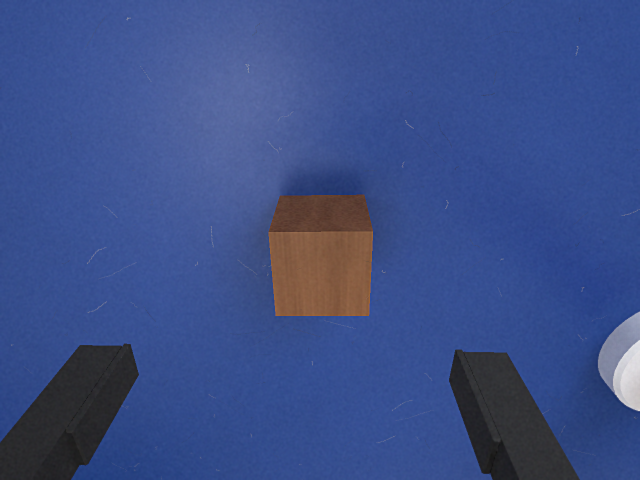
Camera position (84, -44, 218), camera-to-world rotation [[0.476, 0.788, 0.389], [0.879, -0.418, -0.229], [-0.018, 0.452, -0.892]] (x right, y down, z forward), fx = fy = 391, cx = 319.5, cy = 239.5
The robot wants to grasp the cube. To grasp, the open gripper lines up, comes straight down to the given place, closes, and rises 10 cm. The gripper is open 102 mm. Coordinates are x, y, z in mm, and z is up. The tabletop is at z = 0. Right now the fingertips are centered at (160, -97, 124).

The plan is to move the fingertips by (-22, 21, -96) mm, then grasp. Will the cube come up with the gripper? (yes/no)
no
